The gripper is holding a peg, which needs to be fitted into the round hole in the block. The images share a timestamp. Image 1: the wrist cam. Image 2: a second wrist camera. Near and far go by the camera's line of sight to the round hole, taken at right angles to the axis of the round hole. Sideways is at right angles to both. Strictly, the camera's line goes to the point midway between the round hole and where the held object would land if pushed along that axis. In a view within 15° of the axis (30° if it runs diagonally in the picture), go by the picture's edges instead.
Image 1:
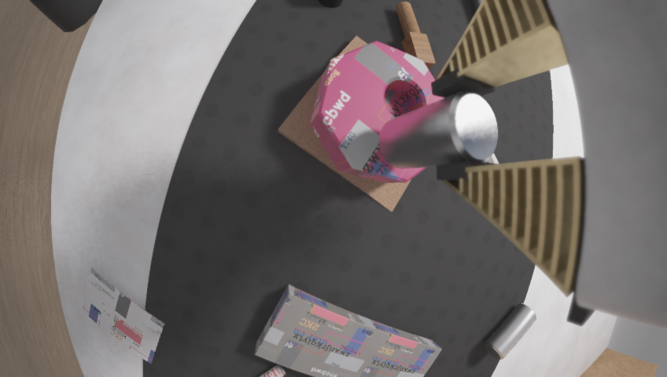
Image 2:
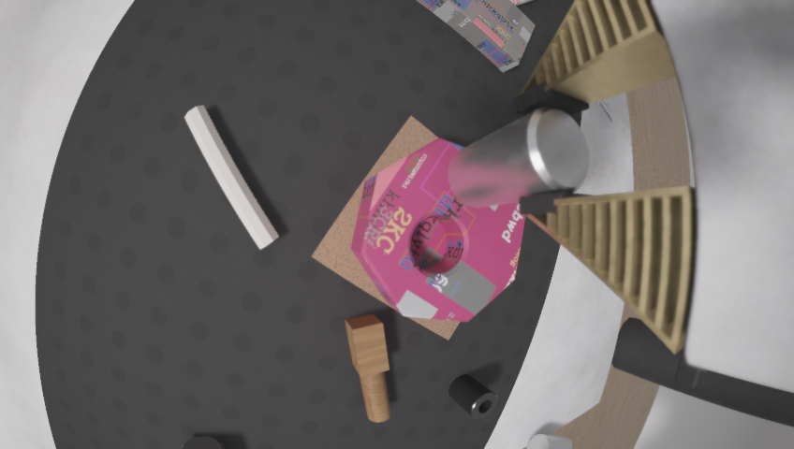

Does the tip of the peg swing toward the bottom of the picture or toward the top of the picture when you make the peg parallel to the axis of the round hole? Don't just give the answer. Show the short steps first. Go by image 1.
Tip at [400, 143]
50 mm back along its center line: [457, 130]
If it were straight, that would be at [453, 126]
The difference has a component of 5.5 px toward the bottom of the picture
At about 2.24 px/mm, that's 5.5 / 2.24 = 2.5 mm
Its back end leans asin(2.5 / 50) = 3° that way, so its tip points toward the top of the picture
Answer: Down

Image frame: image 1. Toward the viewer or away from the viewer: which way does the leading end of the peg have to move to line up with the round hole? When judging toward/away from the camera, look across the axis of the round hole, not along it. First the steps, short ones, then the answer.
Image 1: tip at [400, 143], round hole at [405, 99]
Image 2: tip at [473, 177], round hole at [440, 244]
Let g be the gap along the axis, d the offset away from image 1's camera, and s the offset downward in image 1
s ≈ 24.2 mm
In image 1 it looks -17.1 mm out along the axis: 0.59 g + 0.8 d - 0.09 s = -17.1
In image 2 it looks 12.9 mm out along the axis: 0.45 g - 0.72 d - 0.53 s = 12.9
Solving: g = 12.5 mm, d = -27.9 mm
Answer: Away

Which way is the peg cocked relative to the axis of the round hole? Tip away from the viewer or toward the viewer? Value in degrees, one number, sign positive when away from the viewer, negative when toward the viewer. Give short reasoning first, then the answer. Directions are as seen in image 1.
If it were straight, the peg would be seen about 31° from end-on
It's seen about 33° from end-on
Its back end leans 33 - 31 = 2° away from the viewer, so its tip points toward the viewer
Answer: -2
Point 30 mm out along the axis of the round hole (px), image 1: [430, 85]
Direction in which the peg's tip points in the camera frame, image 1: [-0.29, -0.03, 0.96]
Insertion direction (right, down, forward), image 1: [-0.25, 0.00, 0.97]
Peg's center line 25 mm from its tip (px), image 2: [502, 168]
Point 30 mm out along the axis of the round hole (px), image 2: [471, 248]
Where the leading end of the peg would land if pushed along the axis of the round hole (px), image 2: [461, 180]
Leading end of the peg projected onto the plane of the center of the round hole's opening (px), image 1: [390, 146]
